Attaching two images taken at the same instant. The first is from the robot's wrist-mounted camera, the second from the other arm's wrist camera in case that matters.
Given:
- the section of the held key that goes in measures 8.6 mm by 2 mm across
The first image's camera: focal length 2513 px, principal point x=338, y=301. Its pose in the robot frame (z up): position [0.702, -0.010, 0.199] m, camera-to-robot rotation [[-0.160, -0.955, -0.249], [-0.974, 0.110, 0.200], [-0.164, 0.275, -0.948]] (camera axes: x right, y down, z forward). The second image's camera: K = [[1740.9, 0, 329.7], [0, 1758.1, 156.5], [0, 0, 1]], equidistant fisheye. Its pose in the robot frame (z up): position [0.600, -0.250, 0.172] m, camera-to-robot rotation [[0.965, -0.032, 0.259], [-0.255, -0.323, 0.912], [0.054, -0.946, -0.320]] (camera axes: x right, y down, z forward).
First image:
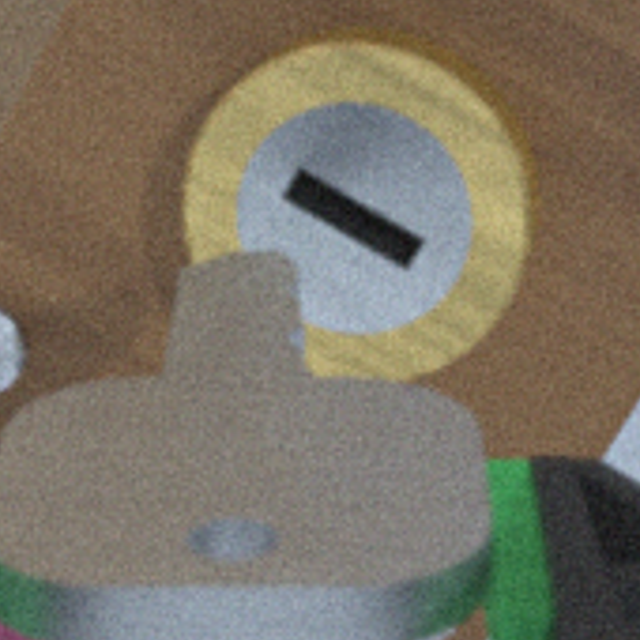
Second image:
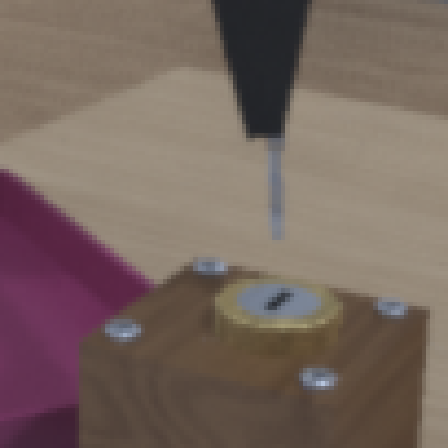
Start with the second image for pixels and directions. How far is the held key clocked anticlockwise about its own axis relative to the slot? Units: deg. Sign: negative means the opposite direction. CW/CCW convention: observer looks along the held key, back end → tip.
+28
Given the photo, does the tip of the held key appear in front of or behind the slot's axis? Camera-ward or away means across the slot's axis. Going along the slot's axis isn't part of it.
behind
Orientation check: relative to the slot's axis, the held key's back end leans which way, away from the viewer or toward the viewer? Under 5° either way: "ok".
toward
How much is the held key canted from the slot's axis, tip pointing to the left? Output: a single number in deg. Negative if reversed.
-4
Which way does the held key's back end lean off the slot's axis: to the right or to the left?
left
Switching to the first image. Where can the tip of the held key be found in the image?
x=259, y=266
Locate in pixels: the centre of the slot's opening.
x=353, y=219
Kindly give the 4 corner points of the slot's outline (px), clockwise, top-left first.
x=299, y=166, x=426, y=239, x=407, y=271, x=281, y=198
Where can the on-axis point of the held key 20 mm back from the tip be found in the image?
x=247, y=405
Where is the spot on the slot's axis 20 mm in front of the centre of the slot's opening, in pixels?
x=294, y=310
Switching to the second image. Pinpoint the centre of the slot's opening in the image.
x=278, y=301
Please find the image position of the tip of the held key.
x=277, y=235
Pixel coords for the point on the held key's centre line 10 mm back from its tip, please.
x=275, y=184
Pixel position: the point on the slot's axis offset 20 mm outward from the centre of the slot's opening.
x=283, y=191
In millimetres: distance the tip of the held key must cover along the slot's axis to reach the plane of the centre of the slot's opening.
10.7 mm
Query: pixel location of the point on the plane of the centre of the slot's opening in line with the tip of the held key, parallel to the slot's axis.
x=275, y=292
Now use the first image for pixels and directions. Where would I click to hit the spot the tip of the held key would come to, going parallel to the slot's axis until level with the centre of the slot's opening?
x=292, y=221
